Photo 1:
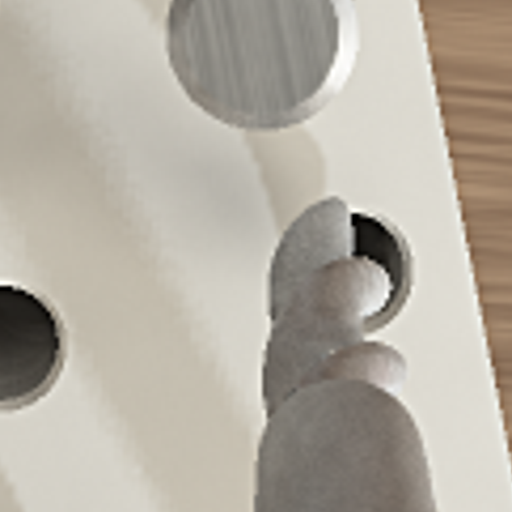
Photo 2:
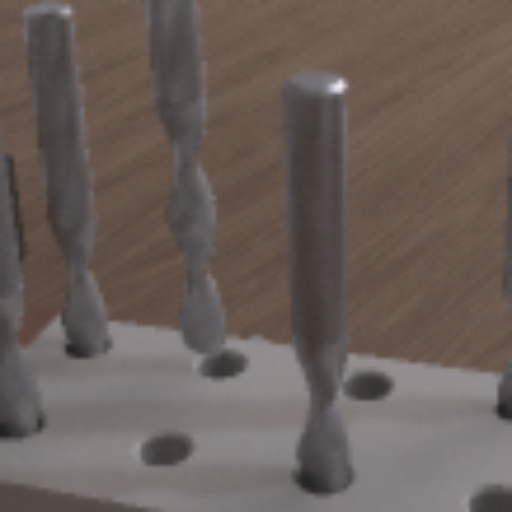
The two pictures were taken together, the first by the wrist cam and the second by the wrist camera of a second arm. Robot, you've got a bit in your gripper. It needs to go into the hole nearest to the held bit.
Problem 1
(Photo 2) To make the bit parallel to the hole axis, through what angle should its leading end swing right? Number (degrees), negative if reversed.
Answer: -1
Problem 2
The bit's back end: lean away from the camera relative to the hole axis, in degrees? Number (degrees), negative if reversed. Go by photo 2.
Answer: 1
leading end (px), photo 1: [326, 253]
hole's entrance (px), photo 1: [347, 271]
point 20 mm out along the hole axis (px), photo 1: [353, 324]
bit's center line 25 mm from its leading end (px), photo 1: [330, 313]
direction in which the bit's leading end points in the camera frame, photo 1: [-0.03, 0.04, 1.00]
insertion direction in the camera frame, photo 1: [-0.03, 0.01, 1.00]
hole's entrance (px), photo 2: [221, 363]
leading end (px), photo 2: [204, 348]
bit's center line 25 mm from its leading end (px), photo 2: [195, 259]
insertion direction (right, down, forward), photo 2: [0.05, 0.90, 0.44]
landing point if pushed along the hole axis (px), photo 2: [205, 365]
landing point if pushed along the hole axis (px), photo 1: [325, 241]
